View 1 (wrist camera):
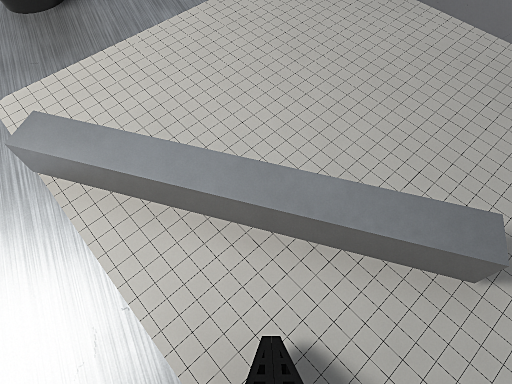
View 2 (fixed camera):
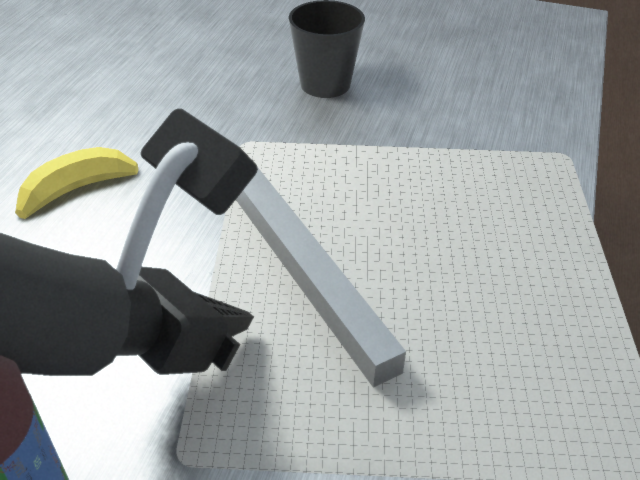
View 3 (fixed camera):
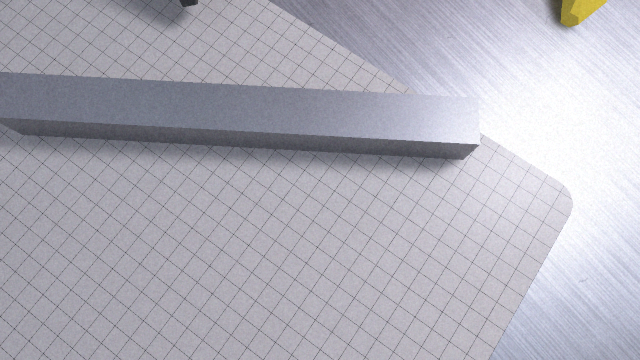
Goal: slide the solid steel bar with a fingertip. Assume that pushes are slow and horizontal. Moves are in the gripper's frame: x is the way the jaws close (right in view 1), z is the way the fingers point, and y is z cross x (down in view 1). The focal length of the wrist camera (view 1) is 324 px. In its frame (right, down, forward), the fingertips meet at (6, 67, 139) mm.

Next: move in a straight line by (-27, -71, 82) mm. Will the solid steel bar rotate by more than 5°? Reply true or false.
false

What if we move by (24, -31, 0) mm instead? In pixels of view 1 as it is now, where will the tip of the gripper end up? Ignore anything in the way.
(331, 285)
